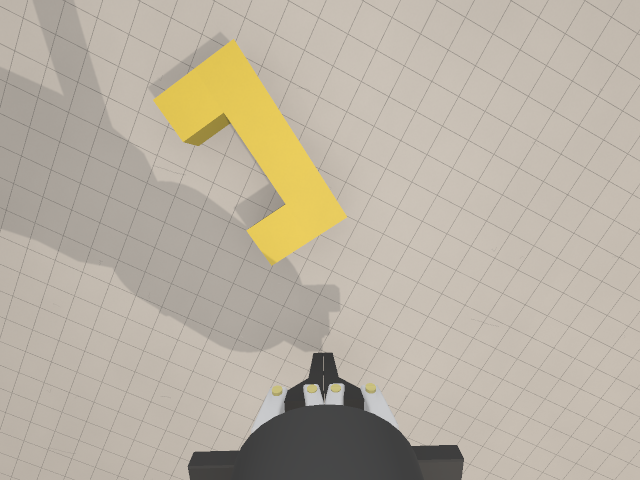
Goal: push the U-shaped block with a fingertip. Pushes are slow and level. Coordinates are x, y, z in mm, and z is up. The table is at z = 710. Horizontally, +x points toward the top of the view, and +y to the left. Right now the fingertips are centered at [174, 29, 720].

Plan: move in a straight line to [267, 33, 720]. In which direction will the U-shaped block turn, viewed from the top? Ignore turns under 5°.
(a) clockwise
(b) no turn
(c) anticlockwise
c

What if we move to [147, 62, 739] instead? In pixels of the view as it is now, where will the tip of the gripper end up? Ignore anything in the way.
[256, 435]

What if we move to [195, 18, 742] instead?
[349, 350]
